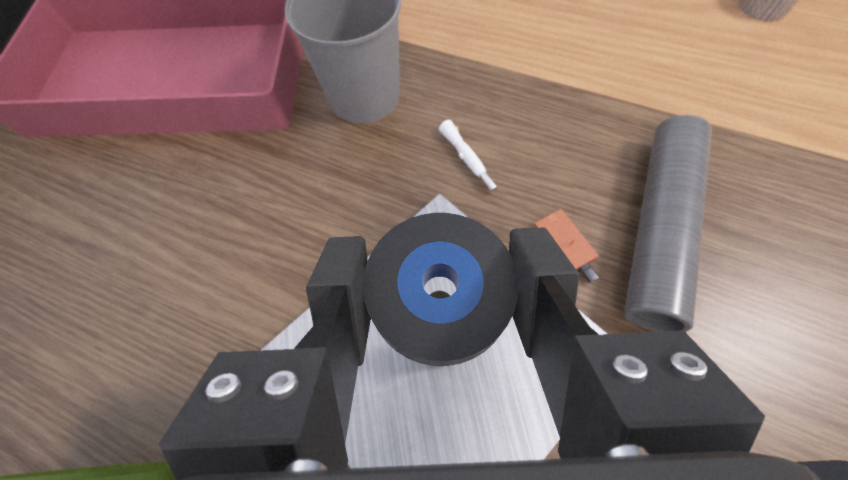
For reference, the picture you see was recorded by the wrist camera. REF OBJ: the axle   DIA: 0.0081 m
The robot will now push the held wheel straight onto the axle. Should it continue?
Yes. It's lined up and straight, so push it straight on.
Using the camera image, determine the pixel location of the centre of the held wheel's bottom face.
(439, 292)
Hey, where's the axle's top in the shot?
(439, 303)
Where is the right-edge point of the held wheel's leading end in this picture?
(510, 291)
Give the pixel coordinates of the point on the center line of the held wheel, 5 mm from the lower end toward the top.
(440, 286)
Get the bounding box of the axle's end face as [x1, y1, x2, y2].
[425, 290, 453, 317]
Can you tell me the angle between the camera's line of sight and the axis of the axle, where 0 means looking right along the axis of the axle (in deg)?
16
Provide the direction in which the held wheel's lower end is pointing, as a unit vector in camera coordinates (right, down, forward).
[0.02, 0.42, 0.91]
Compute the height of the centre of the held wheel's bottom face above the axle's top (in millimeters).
10.4
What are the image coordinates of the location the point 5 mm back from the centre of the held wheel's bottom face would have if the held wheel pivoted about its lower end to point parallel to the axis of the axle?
(439, 286)
